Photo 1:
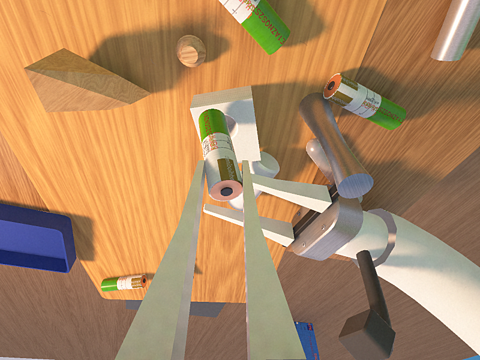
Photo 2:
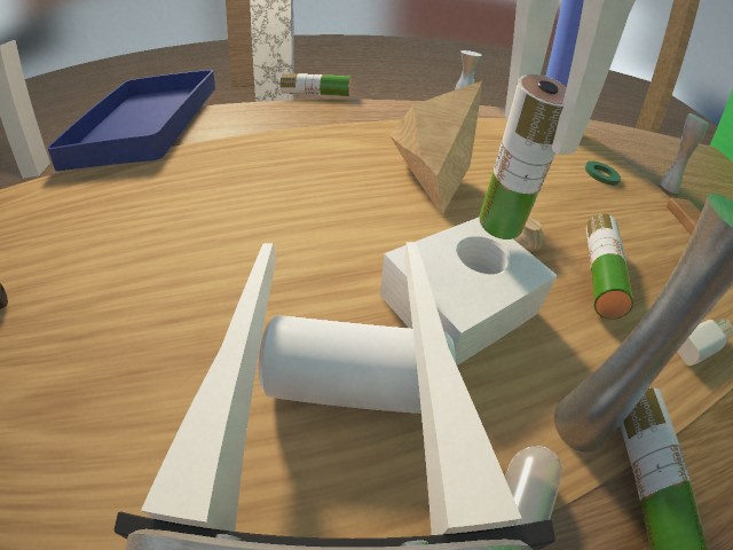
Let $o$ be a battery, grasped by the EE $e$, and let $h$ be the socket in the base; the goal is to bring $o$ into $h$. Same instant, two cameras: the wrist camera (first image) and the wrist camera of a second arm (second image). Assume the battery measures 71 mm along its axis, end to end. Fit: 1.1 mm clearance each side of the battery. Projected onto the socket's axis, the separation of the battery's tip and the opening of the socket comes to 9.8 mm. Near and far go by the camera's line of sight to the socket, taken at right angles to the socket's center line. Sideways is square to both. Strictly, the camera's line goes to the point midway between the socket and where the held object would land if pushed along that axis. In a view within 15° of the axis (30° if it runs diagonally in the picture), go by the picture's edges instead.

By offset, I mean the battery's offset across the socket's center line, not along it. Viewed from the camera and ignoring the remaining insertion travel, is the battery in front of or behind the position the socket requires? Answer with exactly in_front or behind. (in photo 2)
behind
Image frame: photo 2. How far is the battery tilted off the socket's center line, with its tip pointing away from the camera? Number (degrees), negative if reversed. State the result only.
12
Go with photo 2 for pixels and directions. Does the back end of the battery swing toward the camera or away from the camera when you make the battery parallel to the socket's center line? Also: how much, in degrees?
Away, 12 degrees
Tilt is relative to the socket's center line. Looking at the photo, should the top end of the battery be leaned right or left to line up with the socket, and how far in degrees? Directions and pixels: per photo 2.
Left, 3°
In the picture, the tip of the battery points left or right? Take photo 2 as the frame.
left
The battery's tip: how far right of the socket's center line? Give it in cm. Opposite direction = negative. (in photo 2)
0.31
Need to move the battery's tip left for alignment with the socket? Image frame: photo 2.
Yes
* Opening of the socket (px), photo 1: (222, 128)
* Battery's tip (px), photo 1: (212, 120)
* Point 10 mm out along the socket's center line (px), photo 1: (222, 134)
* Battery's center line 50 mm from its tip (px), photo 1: (221, 166)
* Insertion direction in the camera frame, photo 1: [-0.02, -0.67, 0.74]
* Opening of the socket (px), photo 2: (483, 254)
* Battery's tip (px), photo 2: (501, 222)
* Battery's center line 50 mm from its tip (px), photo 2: (533, 133)
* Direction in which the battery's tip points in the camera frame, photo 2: [-0.01, 0.56, 0.83]
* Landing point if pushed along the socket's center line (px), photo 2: (496, 238)
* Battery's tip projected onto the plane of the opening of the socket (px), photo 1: (213, 114)
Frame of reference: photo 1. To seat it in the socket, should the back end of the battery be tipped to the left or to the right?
left
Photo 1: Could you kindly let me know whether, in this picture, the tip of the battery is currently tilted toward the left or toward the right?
The tip is tilted toward the left.
